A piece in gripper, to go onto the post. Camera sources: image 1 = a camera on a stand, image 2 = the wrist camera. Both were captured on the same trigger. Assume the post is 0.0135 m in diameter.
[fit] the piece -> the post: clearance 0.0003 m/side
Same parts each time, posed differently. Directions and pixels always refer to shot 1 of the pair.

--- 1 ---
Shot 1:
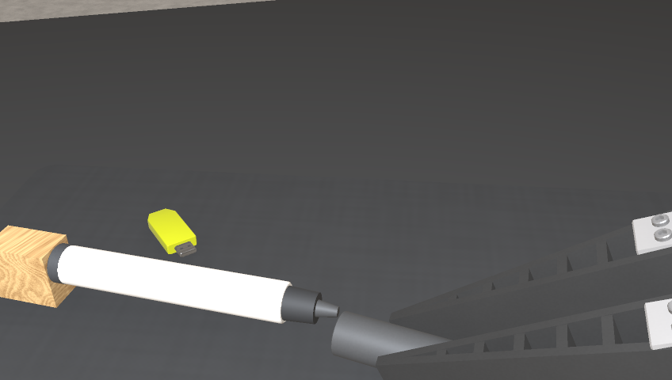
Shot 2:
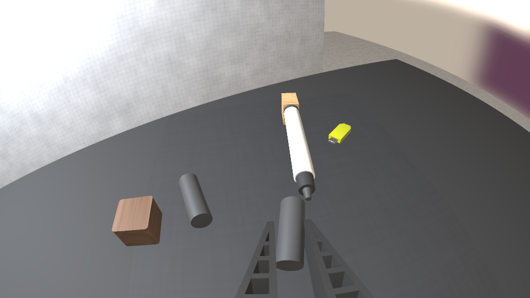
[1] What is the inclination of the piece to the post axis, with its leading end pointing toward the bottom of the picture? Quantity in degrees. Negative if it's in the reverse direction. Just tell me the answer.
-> -5
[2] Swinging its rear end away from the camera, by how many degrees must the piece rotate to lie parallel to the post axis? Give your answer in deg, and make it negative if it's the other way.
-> +6
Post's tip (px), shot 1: (338, 311)
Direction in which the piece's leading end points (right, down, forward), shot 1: [-0.92, -0.19, 0.34]

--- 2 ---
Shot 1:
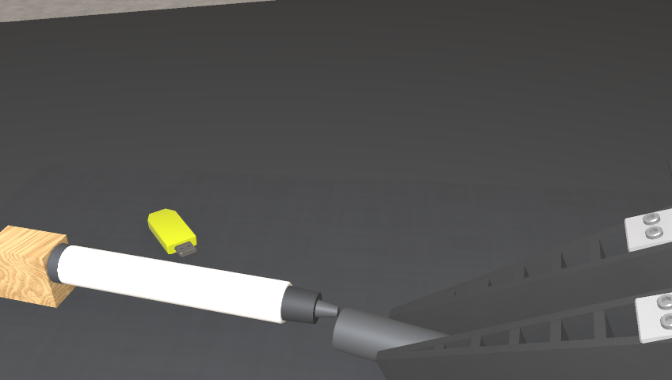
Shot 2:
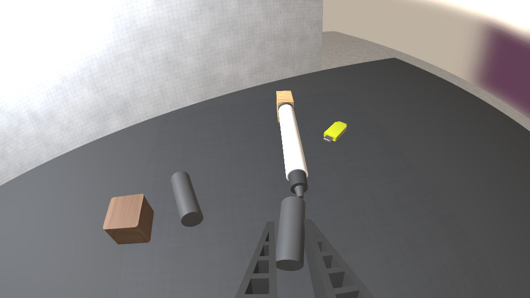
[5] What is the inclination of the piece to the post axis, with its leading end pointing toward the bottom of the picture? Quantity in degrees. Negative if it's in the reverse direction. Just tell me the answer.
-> -5
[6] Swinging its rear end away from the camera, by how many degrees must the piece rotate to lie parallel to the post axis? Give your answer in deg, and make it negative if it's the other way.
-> +7
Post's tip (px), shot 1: (338, 311)
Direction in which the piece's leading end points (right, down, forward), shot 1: [-0.92, -0.19, 0.35]

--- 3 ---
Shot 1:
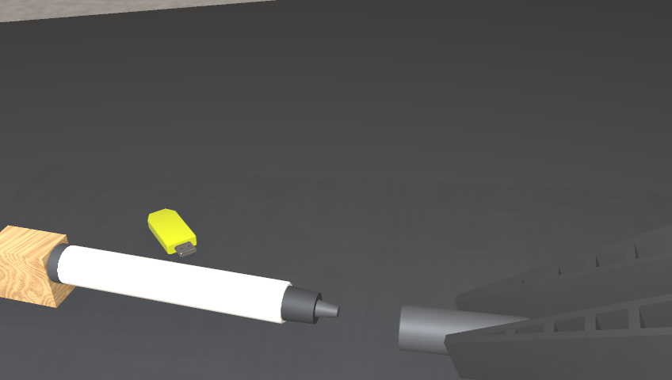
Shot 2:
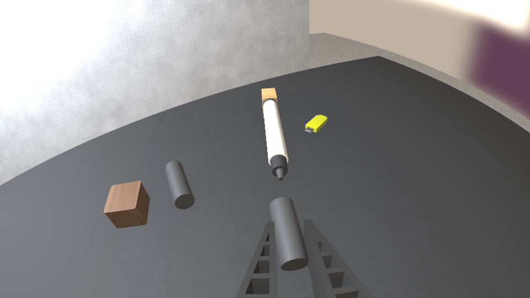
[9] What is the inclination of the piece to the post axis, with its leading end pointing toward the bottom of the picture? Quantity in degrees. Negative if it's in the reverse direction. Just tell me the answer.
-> +4
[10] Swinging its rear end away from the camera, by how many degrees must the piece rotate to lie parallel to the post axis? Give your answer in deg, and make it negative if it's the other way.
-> -2
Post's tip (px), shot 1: (338, 311)
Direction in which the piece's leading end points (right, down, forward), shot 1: [-0.98, -0.07, 0.18]

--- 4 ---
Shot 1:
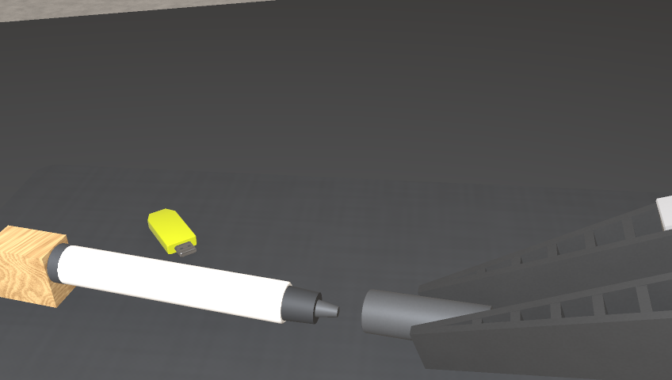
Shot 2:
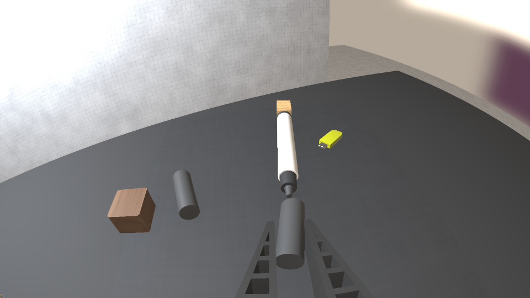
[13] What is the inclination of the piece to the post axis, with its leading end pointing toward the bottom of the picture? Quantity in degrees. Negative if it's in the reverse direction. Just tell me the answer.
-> +1
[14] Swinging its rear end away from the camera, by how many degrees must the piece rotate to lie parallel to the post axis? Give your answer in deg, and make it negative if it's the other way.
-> +8
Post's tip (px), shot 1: (338, 311)
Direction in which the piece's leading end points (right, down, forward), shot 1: [-0.93, -0.08, 0.36]

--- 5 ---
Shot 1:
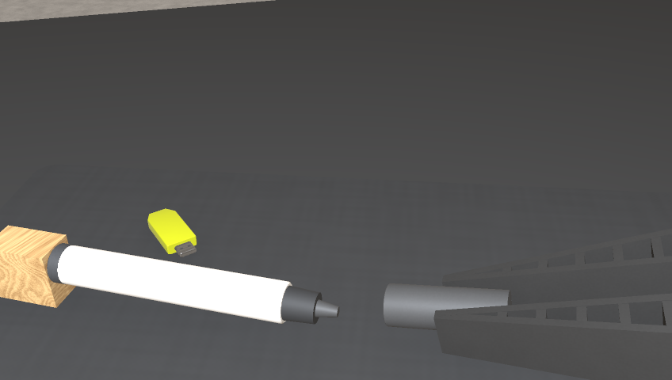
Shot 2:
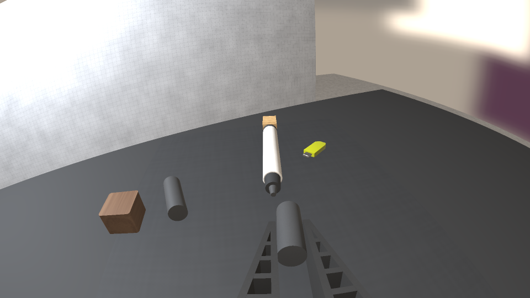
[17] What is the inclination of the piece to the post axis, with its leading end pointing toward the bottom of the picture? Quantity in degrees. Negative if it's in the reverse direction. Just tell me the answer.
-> +6
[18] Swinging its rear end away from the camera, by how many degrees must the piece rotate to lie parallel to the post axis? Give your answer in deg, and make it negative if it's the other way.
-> +8
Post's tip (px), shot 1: (338, 311)
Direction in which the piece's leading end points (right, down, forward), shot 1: [-0.94, -0.01, 0.34]
